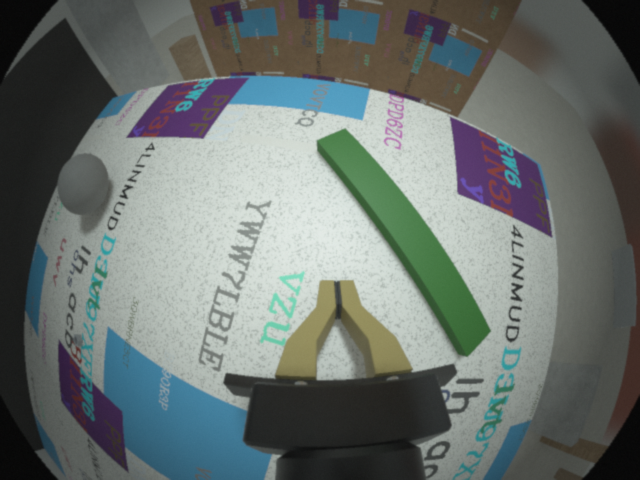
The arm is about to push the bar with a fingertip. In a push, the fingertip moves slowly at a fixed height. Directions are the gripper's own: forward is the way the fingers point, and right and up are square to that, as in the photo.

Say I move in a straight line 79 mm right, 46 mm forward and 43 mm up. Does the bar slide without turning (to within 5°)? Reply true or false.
false

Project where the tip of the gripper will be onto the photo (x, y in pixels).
(435, 199)
